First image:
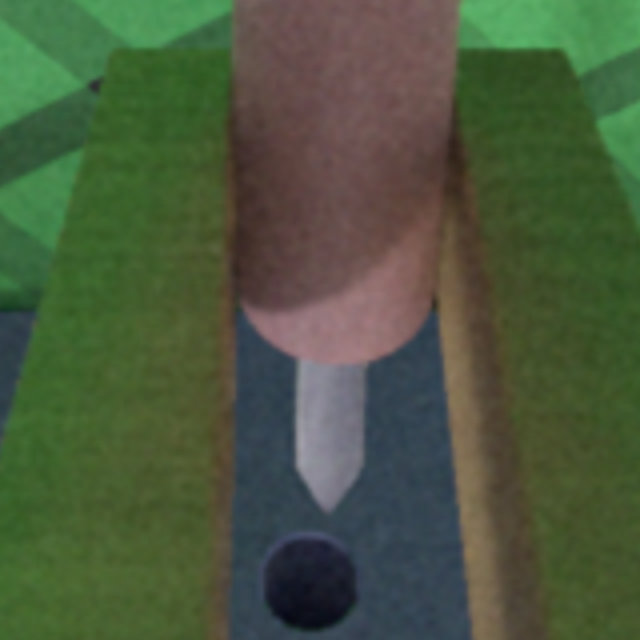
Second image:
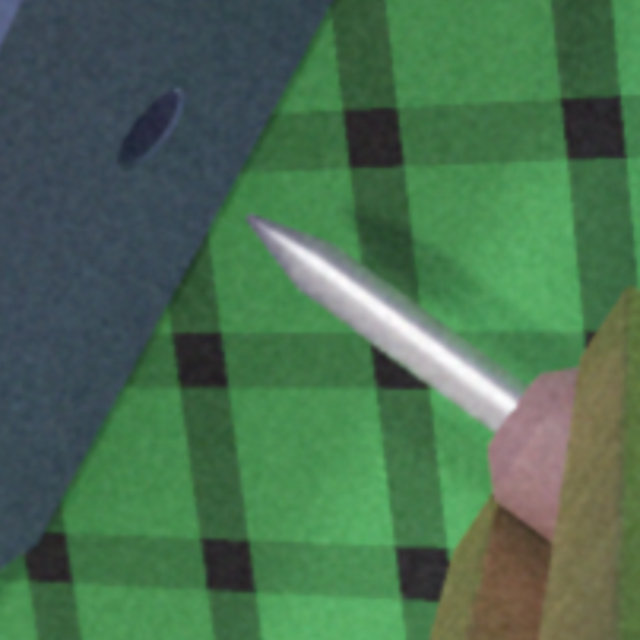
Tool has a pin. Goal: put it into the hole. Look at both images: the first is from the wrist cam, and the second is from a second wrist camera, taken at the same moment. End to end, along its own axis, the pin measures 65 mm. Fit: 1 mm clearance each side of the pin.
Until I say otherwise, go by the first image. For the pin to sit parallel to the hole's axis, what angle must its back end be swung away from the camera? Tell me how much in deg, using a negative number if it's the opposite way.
0
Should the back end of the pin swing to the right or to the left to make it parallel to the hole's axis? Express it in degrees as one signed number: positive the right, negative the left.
0
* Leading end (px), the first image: (327, 509)
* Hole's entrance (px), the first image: (309, 580)
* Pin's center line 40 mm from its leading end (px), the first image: (344, 34)
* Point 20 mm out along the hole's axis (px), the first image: (313, 392)
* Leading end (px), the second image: (248, 216)
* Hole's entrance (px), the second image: (152, 130)
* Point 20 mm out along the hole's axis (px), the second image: (411, 318)
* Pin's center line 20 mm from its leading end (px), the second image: (512, 410)
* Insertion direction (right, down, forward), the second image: [-0.81, -0.56, 0.16]
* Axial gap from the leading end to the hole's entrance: 8.0 mm
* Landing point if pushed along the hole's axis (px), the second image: (146, 142)
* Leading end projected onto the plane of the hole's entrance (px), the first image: (325, 580)
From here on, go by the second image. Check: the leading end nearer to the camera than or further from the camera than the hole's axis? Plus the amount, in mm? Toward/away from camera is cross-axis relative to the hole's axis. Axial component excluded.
Further, 0.5 mm
